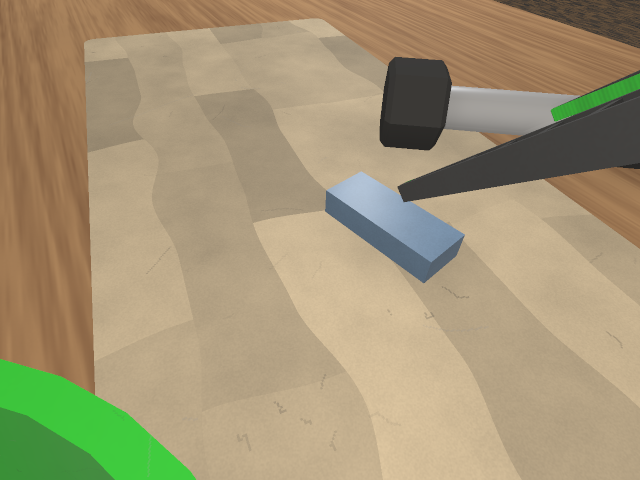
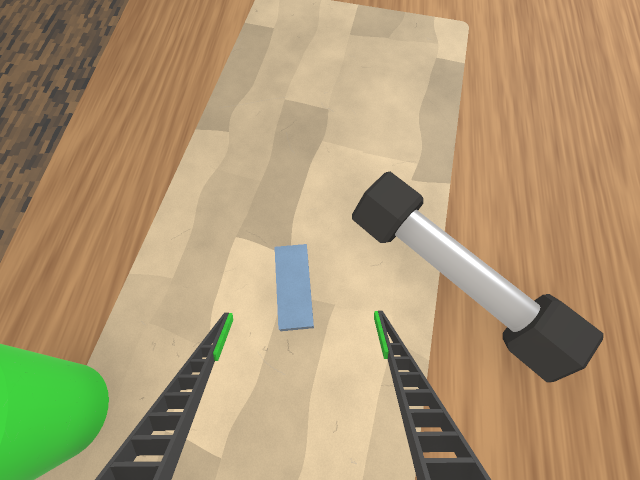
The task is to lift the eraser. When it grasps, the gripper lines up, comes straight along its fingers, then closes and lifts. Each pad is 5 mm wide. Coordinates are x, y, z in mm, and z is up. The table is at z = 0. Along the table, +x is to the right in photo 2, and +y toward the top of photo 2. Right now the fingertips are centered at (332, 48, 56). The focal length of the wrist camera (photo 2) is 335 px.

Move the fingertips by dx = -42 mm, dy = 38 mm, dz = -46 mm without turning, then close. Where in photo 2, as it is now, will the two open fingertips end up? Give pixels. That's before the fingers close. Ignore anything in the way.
(196, 272) and (304, 270)

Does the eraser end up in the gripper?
No.

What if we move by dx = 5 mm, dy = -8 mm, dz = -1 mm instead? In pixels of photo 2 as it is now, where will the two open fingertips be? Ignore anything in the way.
(240, 331) and (382, 329)

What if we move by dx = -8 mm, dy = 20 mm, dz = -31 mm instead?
(235, 293) and (353, 291)

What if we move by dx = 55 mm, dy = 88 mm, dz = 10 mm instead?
(329, 172) and (455, 170)
